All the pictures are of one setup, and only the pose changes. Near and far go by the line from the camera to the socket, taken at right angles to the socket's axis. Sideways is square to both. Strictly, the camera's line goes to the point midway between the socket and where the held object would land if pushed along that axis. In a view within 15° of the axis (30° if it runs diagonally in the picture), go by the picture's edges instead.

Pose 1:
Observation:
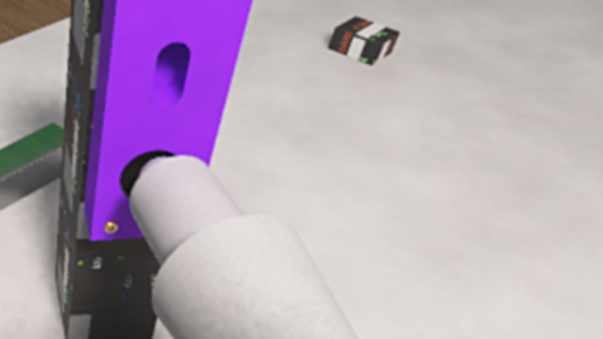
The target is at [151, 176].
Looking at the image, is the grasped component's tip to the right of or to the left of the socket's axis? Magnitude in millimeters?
2.0 mm right

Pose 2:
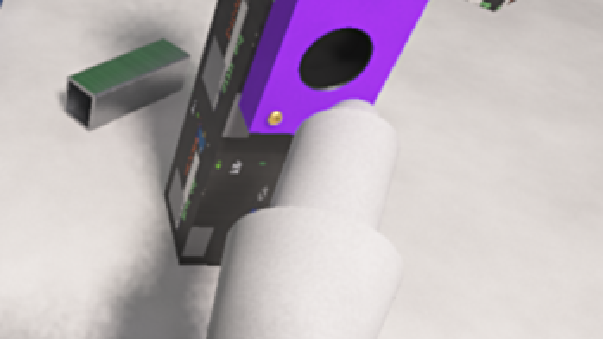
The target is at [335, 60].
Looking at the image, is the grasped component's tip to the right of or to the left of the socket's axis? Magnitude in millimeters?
2.7 mm left

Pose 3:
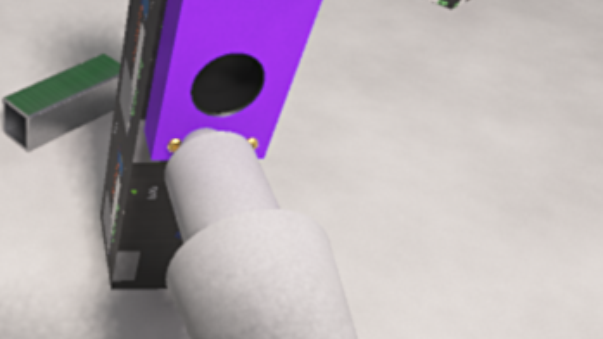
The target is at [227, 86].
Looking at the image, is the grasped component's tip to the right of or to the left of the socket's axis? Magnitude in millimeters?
10.9 mm left

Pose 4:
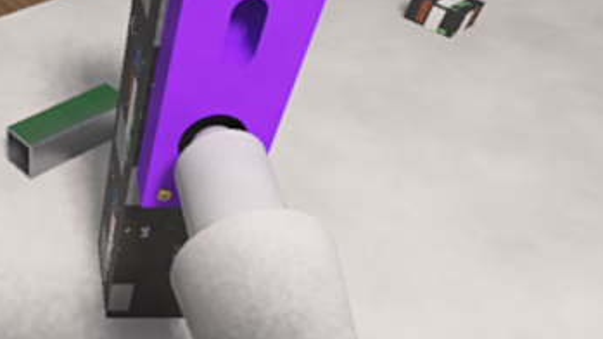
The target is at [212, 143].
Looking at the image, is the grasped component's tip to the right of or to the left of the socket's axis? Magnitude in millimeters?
0.0 mm

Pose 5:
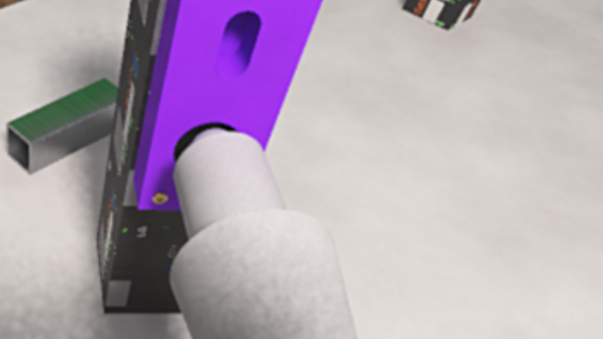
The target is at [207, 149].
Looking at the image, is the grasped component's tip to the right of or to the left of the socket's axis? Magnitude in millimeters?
1.3 mm right

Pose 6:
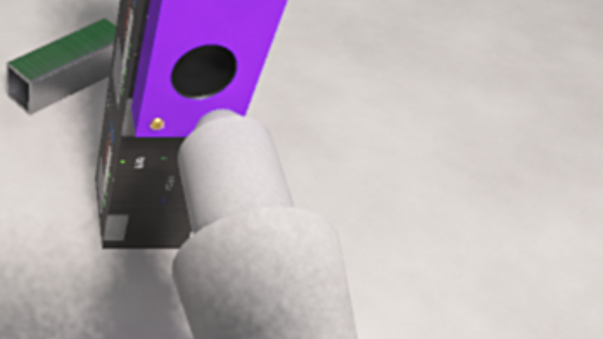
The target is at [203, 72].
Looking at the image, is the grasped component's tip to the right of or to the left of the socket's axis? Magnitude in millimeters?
0.1 mm left
